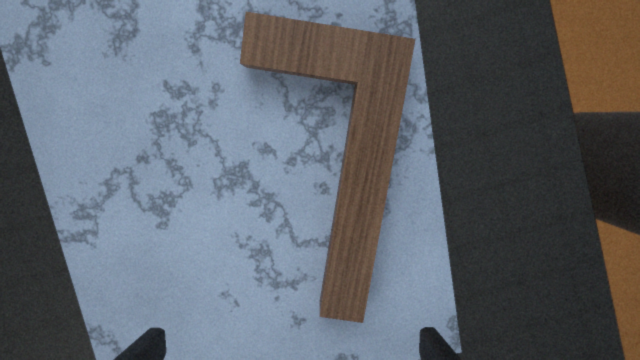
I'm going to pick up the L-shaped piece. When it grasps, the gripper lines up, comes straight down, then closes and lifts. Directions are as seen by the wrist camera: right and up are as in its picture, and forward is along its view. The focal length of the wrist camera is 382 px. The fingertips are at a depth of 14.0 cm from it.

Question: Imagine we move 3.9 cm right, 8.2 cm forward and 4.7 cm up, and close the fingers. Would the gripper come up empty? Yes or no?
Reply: No

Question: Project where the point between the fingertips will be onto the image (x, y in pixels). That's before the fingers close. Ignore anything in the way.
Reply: (369, 200)

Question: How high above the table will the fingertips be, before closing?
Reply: 0.6 cm
